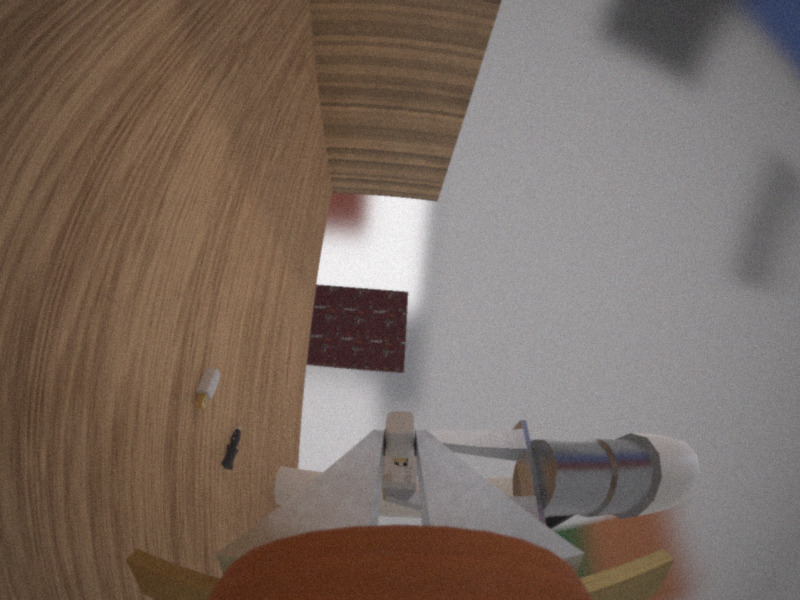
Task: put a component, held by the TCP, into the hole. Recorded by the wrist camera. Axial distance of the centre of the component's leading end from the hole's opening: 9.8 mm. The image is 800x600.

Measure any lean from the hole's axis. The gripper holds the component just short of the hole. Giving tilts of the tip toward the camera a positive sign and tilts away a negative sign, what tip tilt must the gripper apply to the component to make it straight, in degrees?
+5°
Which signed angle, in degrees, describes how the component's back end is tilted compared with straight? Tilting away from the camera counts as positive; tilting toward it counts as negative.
-5°
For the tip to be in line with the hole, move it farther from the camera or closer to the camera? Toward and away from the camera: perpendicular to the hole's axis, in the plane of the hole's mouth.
farther
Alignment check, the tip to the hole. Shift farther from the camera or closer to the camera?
farther
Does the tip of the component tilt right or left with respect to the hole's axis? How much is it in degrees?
left, 1 degree
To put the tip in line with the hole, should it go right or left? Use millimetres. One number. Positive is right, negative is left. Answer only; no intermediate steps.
1
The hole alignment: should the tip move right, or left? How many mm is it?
right, 1 mm
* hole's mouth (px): (401, 460)
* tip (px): (399, 455)
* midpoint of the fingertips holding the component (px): (400, 436)
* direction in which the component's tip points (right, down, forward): [-0.01, 0.76, 0.65]
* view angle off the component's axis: 23 degrees
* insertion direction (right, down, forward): [0.00, 0.82, 0.58]
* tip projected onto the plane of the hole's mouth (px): (399, 464)
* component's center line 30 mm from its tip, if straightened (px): (399, 426)
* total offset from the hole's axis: 3 mm
